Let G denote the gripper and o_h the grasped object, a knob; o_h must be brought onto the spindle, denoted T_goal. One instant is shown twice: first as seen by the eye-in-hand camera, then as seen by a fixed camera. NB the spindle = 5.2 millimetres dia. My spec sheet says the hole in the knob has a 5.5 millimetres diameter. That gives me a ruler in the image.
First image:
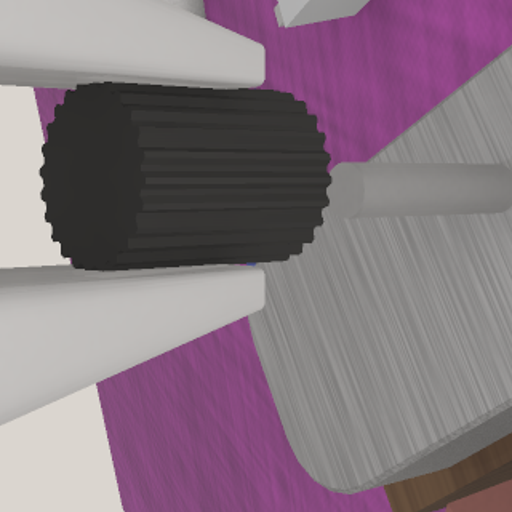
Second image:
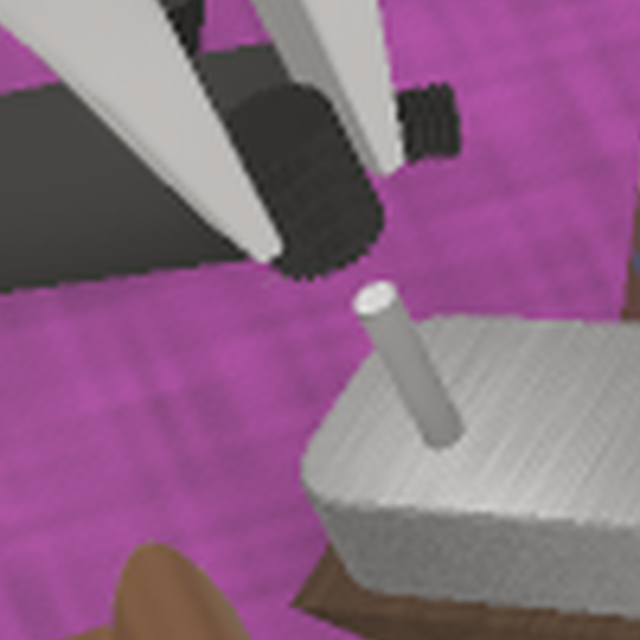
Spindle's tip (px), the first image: (344, 190)
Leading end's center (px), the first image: (275, 176)
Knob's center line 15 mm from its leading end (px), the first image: (117, 176)
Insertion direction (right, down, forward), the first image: [0.62, 0.00, 0.78]
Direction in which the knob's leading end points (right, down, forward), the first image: [0.64, 0.00, 0.76]
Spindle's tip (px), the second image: (374, 297)
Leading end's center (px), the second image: (326, 237)
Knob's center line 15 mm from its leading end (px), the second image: (277, 140)
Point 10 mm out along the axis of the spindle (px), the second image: (341, 233)
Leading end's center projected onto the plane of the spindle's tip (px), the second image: (358, 299)
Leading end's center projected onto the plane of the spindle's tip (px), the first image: (357, 176)
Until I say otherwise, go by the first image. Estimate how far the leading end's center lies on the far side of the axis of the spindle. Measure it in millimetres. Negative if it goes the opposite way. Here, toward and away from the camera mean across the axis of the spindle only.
-1.6
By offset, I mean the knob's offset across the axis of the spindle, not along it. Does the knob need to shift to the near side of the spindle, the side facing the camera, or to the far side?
far
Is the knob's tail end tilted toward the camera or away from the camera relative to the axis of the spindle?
Away
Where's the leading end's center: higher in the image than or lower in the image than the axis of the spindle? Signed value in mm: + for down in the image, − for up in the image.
-1.3
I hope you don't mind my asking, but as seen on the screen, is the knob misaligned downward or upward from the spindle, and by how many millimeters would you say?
Upward, 1.3 mm
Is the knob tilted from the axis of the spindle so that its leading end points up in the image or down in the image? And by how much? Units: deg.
0°
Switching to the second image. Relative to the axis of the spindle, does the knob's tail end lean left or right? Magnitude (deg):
0°
